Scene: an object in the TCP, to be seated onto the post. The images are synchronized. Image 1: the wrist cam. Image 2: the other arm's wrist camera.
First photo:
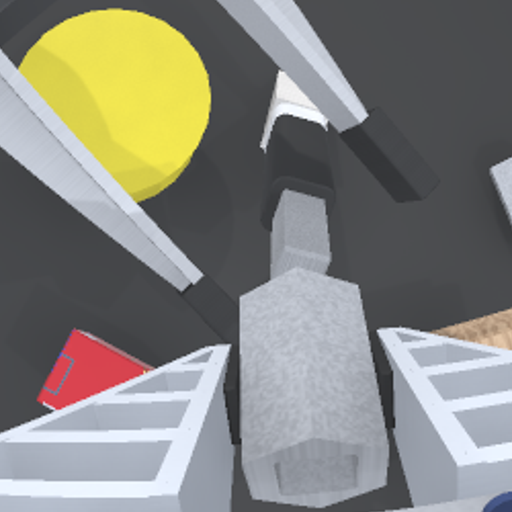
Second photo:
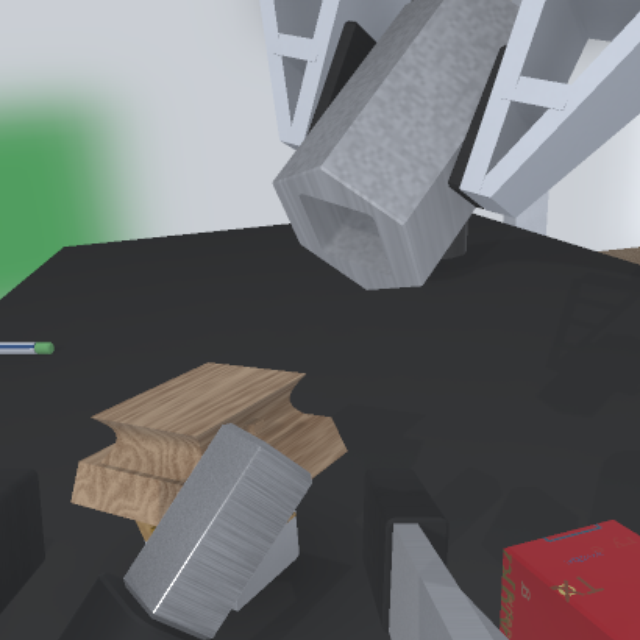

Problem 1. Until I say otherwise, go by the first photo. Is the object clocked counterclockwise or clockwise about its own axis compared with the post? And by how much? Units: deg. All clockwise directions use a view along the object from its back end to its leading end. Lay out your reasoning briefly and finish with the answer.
Across its leading end, its midline runs from (244, 318) to (357, 306)
Matched to the post, that would run from (245, 303) to (353, 321)
So it's rolled about 22° counterclockwise
Answer: counterclockwise, 22 degrees
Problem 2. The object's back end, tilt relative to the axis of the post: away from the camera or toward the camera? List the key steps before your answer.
If it were straight, the object would be seen about 40° from end-on
It's seen about 48° from end-on
Its back end leans 48 - 40 = 8° away from the camera, so its leading end points toward the camera
Answer: away
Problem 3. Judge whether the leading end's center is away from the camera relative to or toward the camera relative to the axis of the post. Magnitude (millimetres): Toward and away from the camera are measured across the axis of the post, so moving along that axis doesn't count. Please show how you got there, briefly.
The first photo: leading end at (301, 312), post at (300, 273)
The second photo: leading end at (346, 235), post at (270, 448)
Let g be the gap along the axis, d the offset away from the first photo's camera, and s the offset to the right in the first photo
s ≈ -0.1 mm
In the first photo it looks 7.9 mm out along the axis: 0.6 g + 0.8 d = 7.9
In the second photo it looks 31.7 mm out along the axis: 1.0 g - 0.04 d - 0.02 s = 31.7
Solving: g = 31.2 mm, d = -13.5 mm
Answer: toward, 13.5 mm
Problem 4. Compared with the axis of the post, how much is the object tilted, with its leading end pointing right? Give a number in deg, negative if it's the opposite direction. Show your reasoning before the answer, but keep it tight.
Leading end at (301, 312)
30 mm back along its center line: (314, 443)
If it were straight, that would be at (304, 430)
The difference has a component of 9.1 px right
At about 6.06 px/mm, that's 9.1 / 6.06 = 1.5 mm
Its back end leans asin(1.5 / 30) = 3° that way, so its leading end points left
Answer: -3
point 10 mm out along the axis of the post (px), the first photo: (301, 298)
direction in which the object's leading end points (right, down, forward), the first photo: [-0.06, -0.62, 0.78]
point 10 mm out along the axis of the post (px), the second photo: (304, 395)
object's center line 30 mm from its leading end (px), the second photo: (454, 84)
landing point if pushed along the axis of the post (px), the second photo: (229, 417)
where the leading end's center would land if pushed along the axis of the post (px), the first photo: (298, 228)
